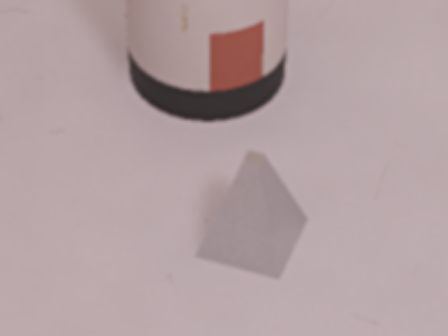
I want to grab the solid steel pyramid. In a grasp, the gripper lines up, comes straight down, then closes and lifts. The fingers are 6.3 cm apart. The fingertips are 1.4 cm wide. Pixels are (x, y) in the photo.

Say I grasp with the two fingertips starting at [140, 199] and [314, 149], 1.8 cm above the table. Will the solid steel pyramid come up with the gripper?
No
